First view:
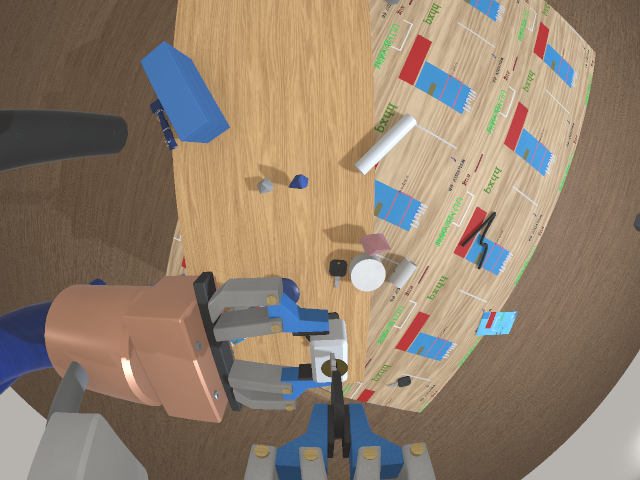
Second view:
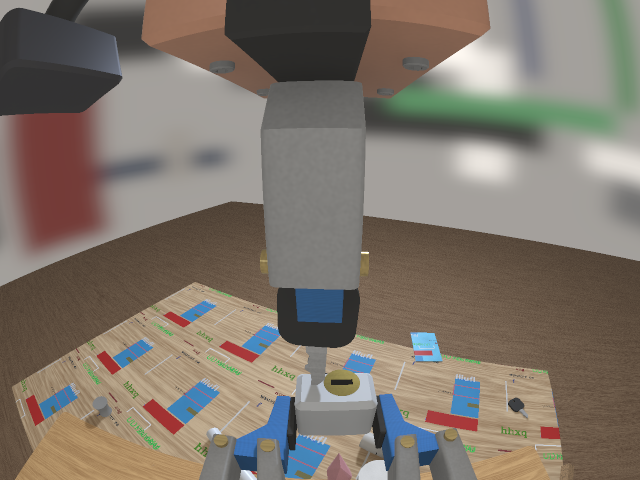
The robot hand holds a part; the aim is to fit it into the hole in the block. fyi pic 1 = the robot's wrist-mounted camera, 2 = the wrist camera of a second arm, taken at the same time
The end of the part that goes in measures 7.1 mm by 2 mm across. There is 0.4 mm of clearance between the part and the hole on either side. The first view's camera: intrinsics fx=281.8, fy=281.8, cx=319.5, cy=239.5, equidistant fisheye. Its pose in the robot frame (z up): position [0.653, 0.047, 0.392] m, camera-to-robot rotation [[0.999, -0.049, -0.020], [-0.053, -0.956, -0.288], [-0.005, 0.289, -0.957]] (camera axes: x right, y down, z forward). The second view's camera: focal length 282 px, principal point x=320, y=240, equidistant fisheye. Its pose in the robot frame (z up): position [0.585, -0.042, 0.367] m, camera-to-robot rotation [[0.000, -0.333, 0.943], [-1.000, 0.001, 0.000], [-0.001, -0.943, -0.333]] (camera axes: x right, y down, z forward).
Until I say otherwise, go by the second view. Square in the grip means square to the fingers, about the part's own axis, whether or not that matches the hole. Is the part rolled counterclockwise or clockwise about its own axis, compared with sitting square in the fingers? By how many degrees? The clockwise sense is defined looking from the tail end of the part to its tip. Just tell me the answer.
Clockwise, 0.1°
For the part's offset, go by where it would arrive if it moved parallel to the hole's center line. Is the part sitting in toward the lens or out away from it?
in
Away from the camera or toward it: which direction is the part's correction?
Away from the camera.
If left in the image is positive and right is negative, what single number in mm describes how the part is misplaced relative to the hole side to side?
+9.8 mm
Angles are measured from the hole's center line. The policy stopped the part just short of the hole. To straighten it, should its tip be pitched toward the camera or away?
Its tip should be pitched away from the camera.
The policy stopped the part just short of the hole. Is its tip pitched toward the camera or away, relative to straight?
Its tip is pitched toward the camera.
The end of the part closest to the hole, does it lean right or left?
It leans left.
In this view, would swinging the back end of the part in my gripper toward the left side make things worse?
No
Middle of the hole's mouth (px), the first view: x=334, y=368
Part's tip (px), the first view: x=332, y=354
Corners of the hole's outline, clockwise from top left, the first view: x=331, y=362, x=337, y=362, x=337, y=373, x=332, y=374
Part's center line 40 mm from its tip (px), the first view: x=338, y=424
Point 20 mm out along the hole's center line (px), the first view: x=335, y=398
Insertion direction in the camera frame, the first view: [0.02, -0.29, 0.96]
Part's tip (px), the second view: x=314, y=383
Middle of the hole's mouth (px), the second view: x=341, y=382
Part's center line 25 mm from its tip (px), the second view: x=317, y=328
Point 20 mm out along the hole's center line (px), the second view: x=344, y=341
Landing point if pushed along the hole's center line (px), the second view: x=314, y=384
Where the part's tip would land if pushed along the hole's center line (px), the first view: x=332, y=353
